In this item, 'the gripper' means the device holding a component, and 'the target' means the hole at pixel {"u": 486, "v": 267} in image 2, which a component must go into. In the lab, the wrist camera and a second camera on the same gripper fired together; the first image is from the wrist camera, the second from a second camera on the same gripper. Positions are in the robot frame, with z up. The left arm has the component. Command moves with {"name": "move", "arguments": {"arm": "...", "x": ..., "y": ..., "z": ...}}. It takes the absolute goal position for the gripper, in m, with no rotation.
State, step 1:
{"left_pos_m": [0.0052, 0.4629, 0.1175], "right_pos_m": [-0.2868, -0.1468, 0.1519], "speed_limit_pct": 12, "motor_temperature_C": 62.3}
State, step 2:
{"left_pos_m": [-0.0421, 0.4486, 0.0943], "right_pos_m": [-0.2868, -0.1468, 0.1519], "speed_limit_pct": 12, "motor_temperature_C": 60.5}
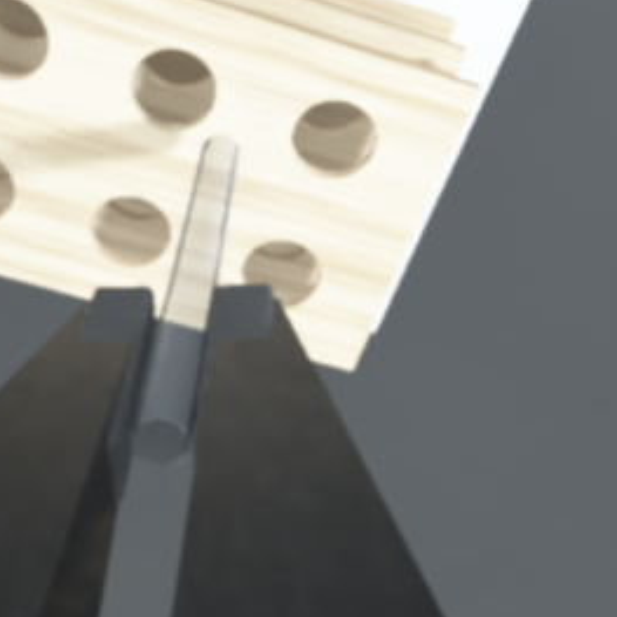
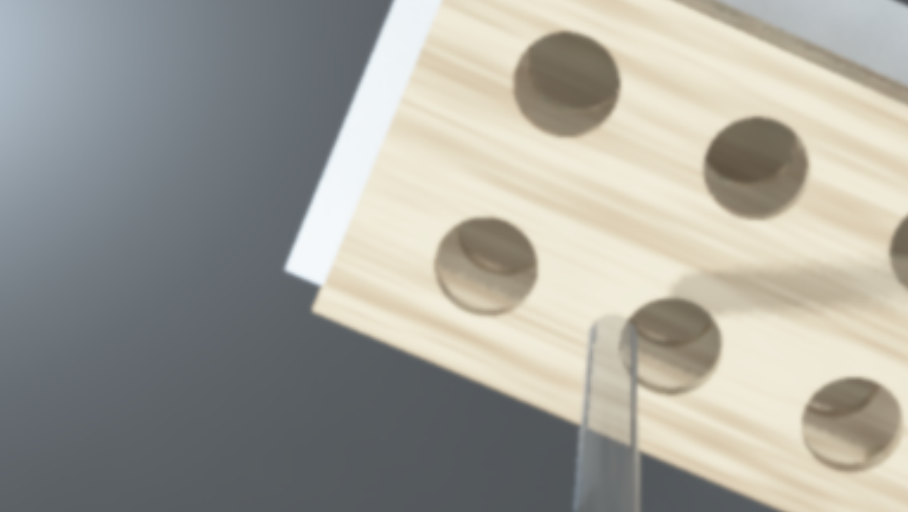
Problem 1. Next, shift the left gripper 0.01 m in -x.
{"name": "move", "arguments": {"arm": "left", "x": -0.0521, "y": 0.4486, "z": 0.0943}}
